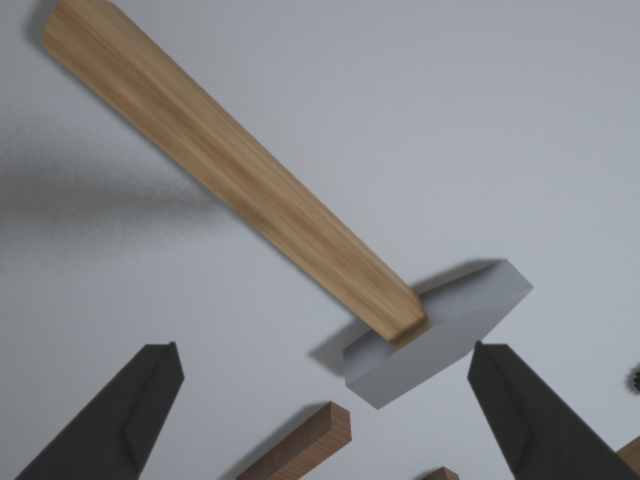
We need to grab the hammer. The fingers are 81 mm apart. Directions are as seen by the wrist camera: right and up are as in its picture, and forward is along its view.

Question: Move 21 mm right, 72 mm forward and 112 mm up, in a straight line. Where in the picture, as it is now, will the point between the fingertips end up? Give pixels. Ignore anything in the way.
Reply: (364, 80)

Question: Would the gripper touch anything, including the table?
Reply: Yes.

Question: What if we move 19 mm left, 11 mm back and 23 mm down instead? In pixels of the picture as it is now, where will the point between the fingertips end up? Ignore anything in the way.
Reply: (250, 468)

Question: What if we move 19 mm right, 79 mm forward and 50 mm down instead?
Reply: (359, 403)
